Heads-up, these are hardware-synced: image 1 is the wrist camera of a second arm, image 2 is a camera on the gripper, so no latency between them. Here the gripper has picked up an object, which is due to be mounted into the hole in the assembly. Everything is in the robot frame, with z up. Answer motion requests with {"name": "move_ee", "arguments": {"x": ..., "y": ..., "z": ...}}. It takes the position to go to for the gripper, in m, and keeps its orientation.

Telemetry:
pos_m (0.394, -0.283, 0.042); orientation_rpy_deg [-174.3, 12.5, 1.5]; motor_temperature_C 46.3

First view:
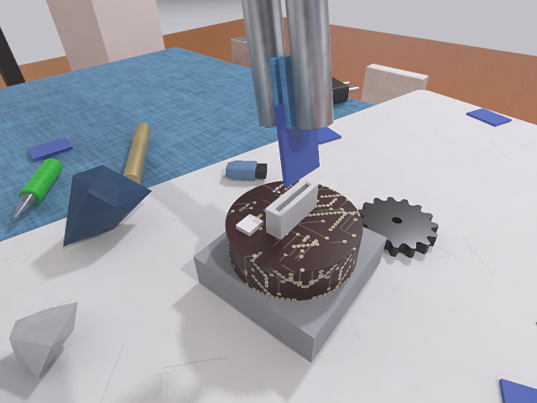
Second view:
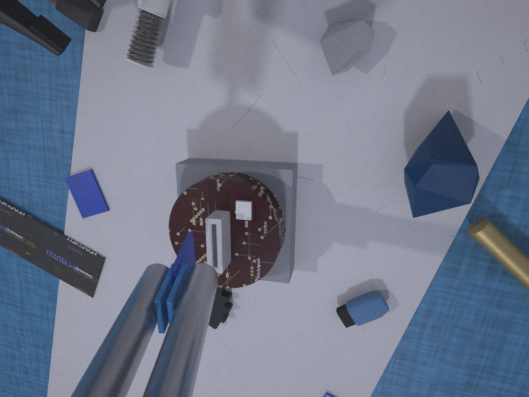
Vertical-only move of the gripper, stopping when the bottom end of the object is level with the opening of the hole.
{"name": "move_ee", "arguments": {"x": 0.394, "y": -0.283, "z": 0.028}}
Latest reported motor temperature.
46.3 C
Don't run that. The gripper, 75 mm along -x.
{"name": "move_ee", "arguments": {"x": 0.319, "y": -0.283, "z": 0.042}}
